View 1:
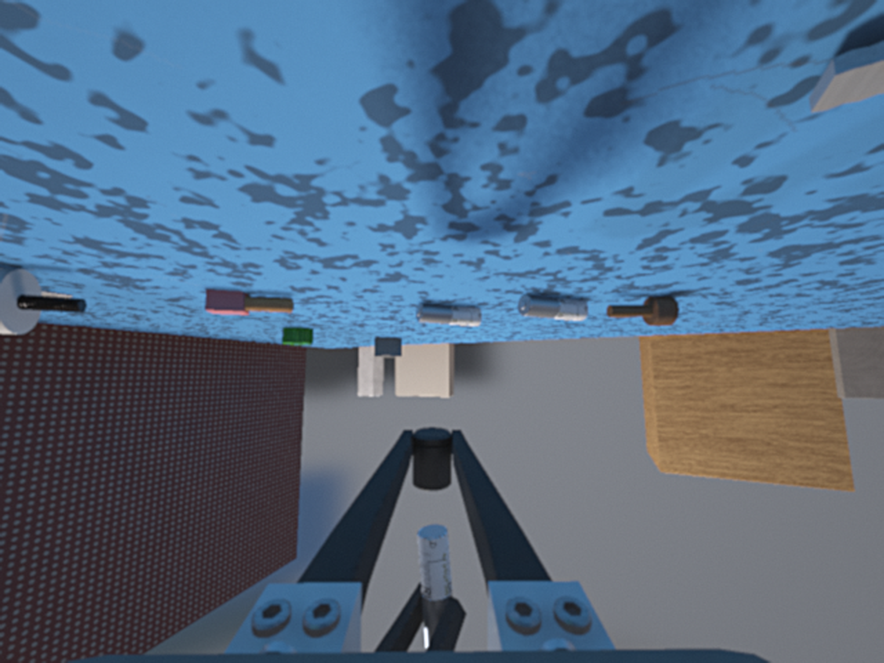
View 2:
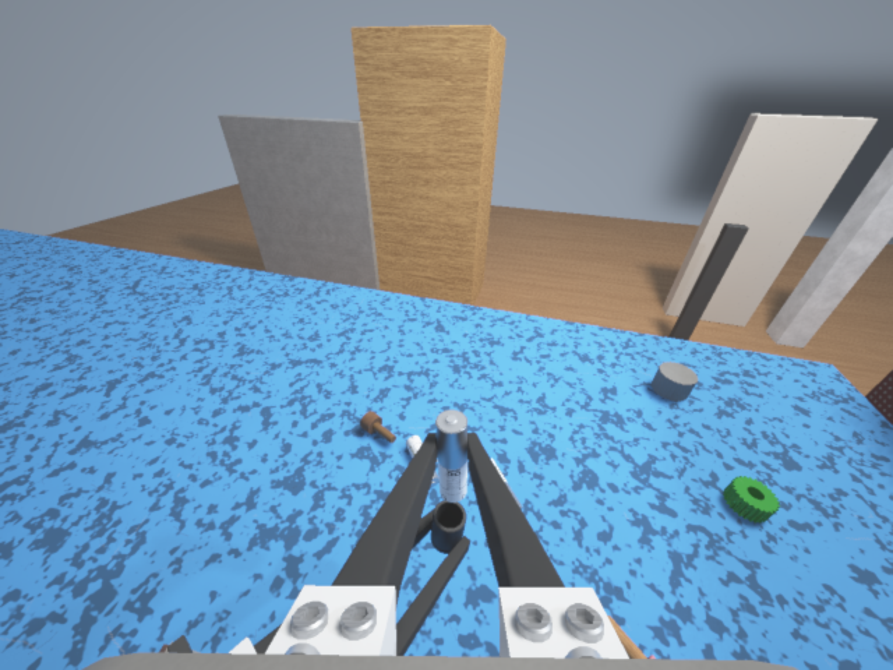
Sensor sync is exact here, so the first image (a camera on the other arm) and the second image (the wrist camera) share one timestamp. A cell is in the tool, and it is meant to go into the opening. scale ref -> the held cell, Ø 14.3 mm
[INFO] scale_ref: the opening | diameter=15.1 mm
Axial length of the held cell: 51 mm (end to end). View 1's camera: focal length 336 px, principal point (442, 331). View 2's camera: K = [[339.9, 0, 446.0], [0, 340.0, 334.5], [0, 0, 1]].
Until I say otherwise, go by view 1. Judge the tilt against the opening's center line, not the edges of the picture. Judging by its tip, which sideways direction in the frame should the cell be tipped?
Right

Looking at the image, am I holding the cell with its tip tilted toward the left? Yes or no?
Yes

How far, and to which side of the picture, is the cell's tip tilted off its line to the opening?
5° to the left

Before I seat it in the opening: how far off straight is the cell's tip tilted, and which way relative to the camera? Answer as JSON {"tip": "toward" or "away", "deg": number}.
{"tip": "away", "deg": 4}

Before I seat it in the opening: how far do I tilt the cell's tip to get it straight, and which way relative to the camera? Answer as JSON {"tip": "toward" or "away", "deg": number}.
{"tip": "toward", "deg": 4}
